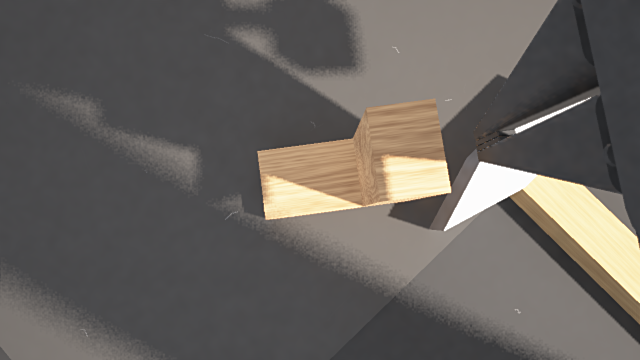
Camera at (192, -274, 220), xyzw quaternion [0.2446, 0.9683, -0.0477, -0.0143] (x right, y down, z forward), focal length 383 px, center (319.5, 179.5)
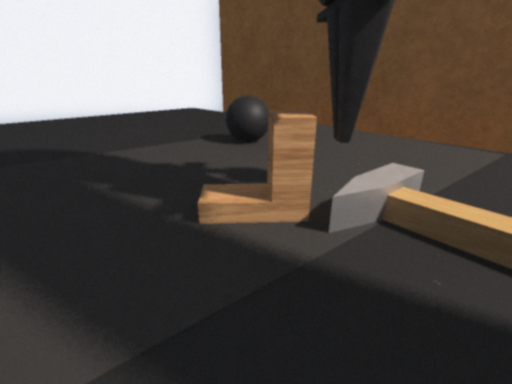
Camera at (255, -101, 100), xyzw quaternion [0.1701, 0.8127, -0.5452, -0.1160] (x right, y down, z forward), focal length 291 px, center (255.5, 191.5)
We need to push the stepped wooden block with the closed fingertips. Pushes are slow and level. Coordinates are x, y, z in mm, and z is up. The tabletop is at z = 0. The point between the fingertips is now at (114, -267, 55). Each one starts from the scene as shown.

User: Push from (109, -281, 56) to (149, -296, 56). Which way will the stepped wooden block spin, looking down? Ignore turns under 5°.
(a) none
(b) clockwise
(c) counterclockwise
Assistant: c

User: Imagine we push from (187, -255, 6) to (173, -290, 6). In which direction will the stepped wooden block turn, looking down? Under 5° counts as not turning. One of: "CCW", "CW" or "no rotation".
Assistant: CW

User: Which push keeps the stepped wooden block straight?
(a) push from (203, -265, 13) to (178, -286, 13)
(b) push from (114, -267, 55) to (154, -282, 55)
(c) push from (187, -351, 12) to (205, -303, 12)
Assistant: (b)

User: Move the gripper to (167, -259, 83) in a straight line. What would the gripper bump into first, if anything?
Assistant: The stepped wooden block

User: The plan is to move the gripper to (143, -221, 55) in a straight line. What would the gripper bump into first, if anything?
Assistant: Nothing

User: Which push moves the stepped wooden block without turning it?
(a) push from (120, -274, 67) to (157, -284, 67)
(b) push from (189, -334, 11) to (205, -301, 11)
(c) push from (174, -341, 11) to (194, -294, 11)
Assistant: (a)

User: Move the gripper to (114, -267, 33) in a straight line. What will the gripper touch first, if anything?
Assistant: Nothing
